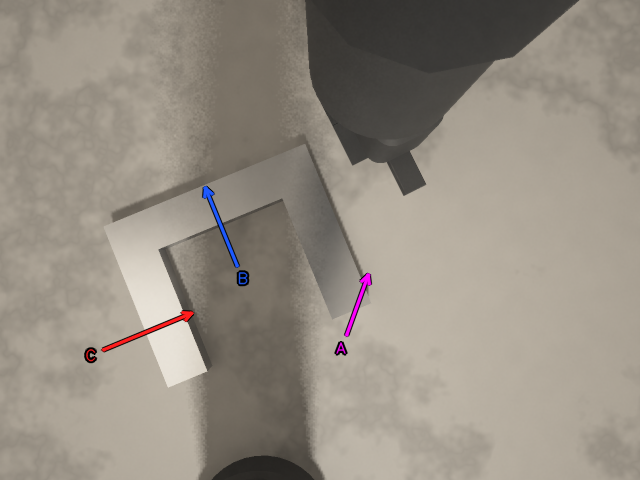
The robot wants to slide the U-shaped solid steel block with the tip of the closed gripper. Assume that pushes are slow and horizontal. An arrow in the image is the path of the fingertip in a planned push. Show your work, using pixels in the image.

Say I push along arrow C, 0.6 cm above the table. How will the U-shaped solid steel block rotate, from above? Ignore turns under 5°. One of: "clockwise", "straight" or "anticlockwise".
Center of mass: (232, 247)
Path: (103, 349) to (191, 313)
Looking along the push, its line passes 3.0 cm right of the center of mass.
Pushing on the right turns it counterclockwise.
Answer: anticlockwise
